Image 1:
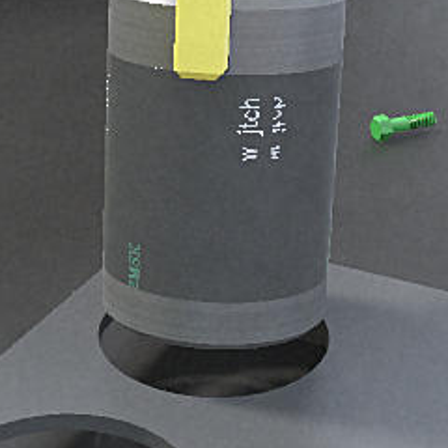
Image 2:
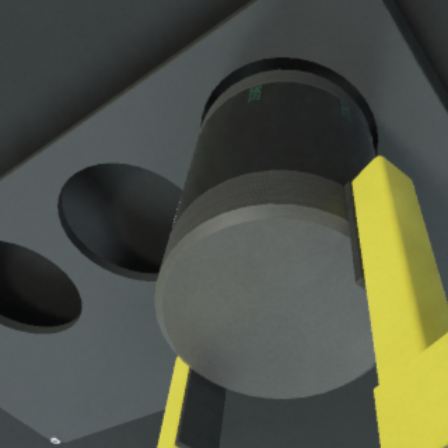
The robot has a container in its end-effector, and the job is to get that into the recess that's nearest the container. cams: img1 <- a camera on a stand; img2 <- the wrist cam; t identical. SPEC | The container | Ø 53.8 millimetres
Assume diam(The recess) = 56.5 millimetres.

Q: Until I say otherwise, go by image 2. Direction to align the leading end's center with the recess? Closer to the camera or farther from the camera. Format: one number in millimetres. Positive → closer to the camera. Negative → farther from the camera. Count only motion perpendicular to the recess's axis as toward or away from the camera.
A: 0

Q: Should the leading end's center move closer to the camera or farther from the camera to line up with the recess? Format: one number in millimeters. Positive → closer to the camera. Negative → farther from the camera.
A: 0

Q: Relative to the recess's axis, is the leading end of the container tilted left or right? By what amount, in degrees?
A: left, 4.7°

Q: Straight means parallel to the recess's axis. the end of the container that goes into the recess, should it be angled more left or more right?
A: right

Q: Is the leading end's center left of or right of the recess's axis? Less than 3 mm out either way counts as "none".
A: none

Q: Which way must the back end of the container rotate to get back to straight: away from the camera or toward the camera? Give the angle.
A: Away from the camera, 9.3°

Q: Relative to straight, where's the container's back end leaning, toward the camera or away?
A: It's leaning toward the camera.
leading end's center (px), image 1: (213, 310)
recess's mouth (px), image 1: (213, 332)
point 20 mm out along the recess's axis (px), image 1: (214, 261)
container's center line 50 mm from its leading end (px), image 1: (222, 109)
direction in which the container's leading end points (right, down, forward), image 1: [-0.03, 0.96, 0.29]
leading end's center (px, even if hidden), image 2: (285, 153)
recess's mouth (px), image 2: (288, 142)
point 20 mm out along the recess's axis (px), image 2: (279, 179)
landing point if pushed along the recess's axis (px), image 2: (287, 142)
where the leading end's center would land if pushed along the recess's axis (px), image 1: (212, 333)
